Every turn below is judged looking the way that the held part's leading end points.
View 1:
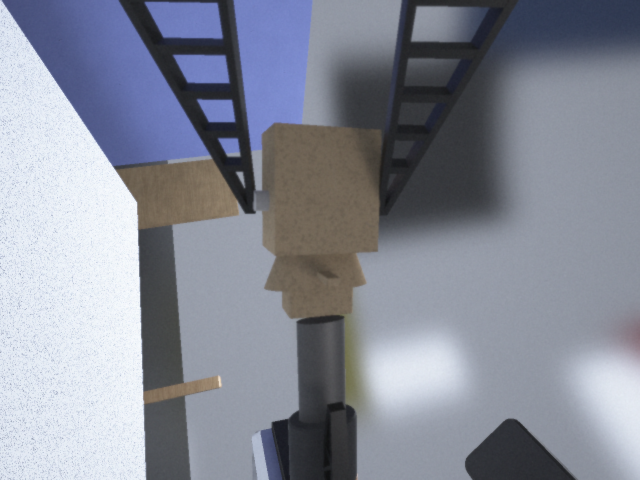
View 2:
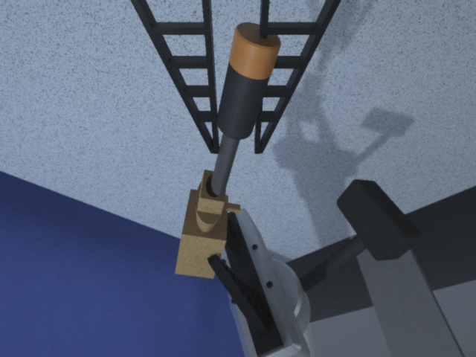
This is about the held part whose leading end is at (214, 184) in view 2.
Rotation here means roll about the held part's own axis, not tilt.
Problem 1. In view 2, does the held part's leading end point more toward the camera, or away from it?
Toward

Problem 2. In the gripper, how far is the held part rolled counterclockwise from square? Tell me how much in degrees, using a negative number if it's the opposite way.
17.7
